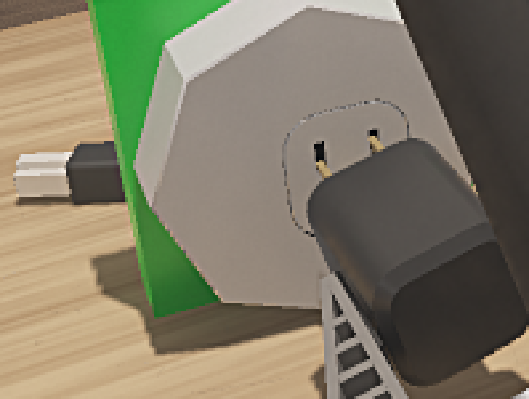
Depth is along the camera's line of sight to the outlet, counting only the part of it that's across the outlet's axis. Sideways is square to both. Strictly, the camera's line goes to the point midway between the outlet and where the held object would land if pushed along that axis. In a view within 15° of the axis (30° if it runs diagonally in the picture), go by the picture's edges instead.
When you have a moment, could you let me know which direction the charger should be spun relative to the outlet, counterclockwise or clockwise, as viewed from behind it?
Clockwise
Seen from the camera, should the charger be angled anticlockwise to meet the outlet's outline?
No
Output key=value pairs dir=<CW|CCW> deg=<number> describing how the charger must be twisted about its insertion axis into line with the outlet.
dir=CW deg=13
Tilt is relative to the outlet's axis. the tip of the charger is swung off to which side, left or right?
left
